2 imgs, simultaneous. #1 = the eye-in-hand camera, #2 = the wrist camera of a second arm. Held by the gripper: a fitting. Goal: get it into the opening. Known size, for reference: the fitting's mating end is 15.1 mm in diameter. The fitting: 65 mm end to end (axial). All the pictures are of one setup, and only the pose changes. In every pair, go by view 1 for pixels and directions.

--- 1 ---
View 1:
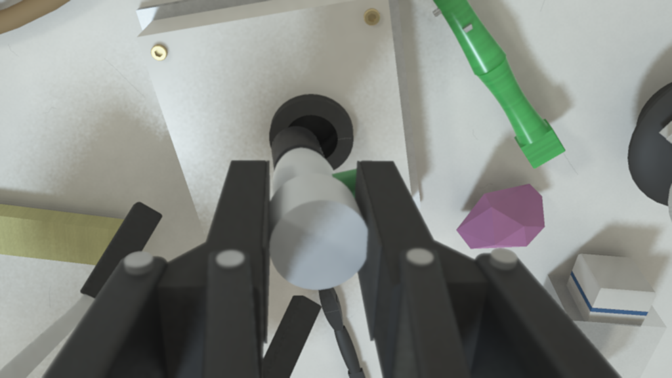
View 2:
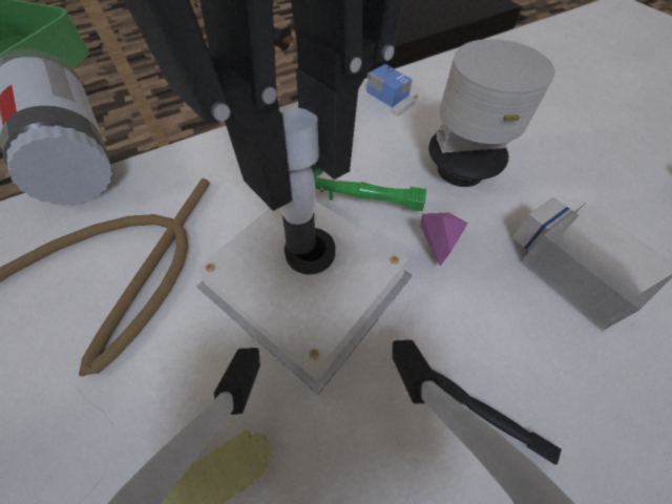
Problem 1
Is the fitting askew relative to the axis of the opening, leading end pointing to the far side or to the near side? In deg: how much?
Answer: far side, 9°

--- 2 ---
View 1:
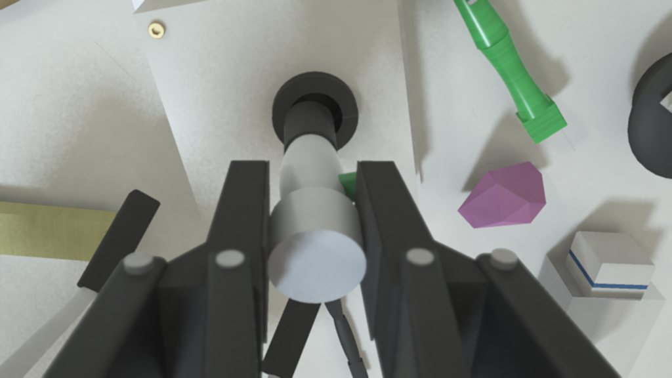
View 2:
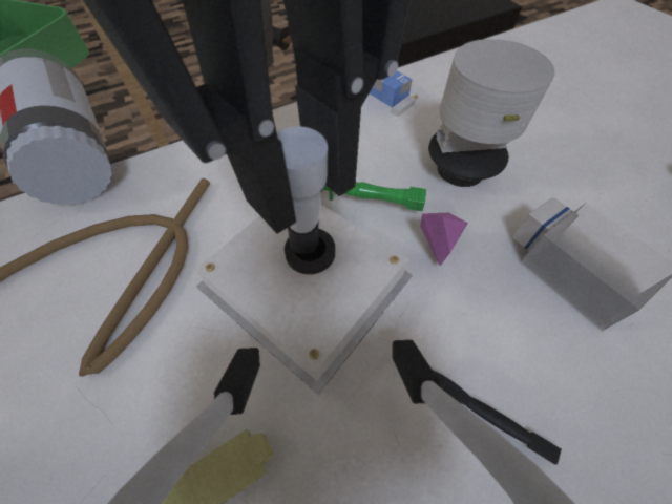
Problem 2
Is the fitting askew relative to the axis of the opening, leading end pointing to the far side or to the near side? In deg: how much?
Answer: near side, 4°
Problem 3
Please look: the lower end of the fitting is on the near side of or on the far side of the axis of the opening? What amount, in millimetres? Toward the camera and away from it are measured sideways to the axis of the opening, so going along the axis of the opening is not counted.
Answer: near side, 1.5 mm

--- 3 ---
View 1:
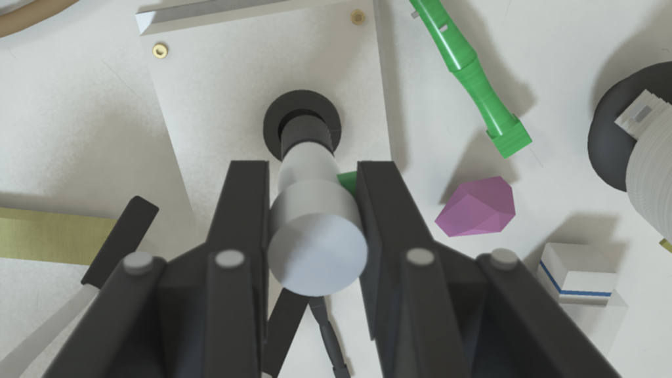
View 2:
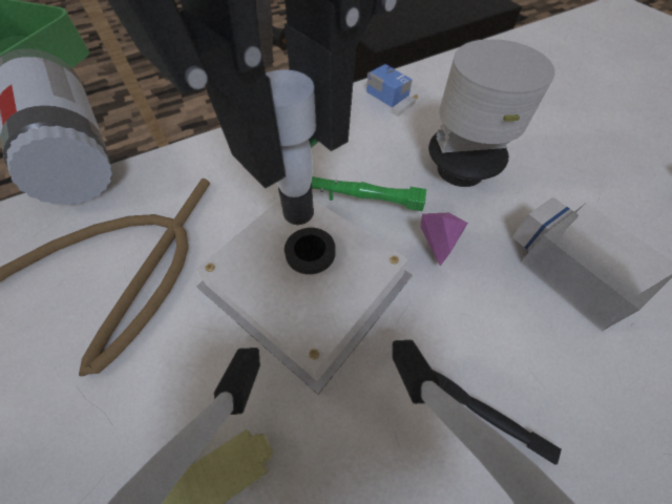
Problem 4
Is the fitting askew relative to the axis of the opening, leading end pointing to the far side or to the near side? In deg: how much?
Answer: 0°
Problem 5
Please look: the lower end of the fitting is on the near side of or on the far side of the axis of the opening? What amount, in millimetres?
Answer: near side, 7.1 mm
